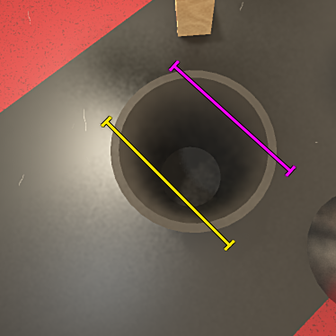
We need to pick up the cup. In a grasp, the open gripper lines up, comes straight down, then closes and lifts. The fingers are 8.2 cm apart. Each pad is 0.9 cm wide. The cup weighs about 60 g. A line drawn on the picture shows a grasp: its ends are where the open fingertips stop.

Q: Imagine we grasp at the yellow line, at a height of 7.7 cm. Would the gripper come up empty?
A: No.
